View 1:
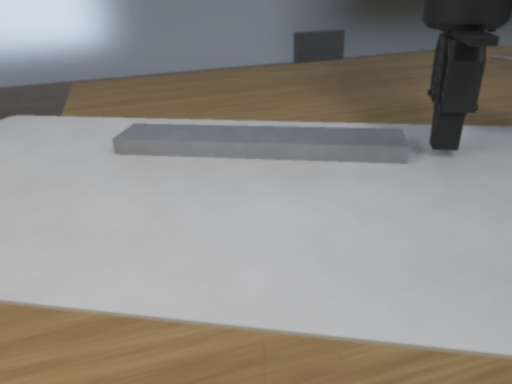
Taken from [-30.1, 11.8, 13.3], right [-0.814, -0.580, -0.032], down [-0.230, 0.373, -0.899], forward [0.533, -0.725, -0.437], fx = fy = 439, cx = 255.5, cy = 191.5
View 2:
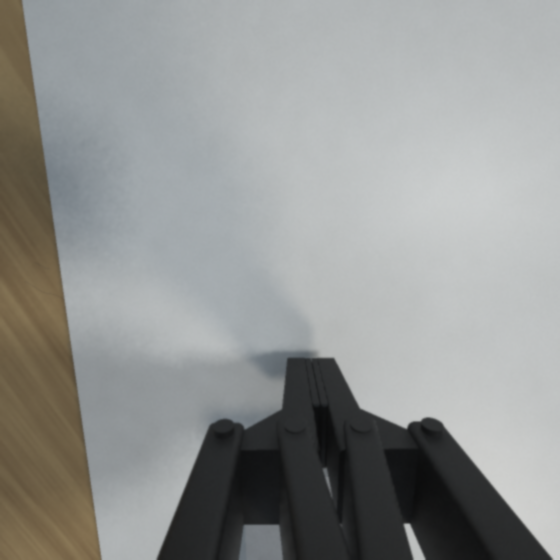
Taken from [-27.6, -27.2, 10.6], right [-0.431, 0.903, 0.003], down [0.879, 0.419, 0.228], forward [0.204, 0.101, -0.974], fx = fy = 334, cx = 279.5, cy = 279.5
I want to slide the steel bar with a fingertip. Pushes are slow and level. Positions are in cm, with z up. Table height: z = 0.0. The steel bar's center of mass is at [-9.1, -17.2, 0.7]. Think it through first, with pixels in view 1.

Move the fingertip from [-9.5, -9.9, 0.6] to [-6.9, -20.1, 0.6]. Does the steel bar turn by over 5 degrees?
Center of mass: [257, 141]
Path: [204, 172] to [256, 129]
Looking along the push, its line passes 1.4 cm left of the center of mass.
Pushing on the left turns it clockwise.
Answer: Yes.
